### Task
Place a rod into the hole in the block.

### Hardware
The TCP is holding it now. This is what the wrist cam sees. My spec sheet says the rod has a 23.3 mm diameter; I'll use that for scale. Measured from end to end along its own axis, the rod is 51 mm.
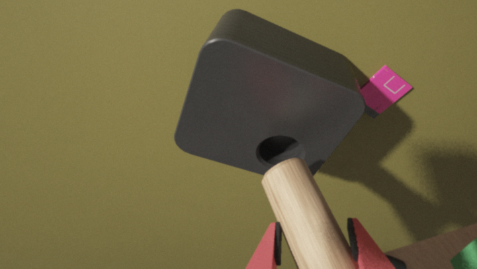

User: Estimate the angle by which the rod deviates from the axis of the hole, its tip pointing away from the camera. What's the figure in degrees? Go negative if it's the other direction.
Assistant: -22
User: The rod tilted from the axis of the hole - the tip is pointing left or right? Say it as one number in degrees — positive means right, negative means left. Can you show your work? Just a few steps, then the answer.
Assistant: Tip at [282, 168]
30 mm back along its center line: [311, 230]
If it were straight, that would be at [280, 229]
The difference has a component of 32.5 px right
At about 2.39 px/mm, that's 32.5 / 2.39 = 13.6 mm
Its rear end leans asin(13.6 / 30) = 27° that way, so its tip points left
Answer: -27
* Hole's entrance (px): [280, 153]
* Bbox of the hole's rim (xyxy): [258, 137, 302, 168]
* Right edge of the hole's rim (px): [302, 154]
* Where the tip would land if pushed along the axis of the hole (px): [282, 150]
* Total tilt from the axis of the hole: 34 degrees
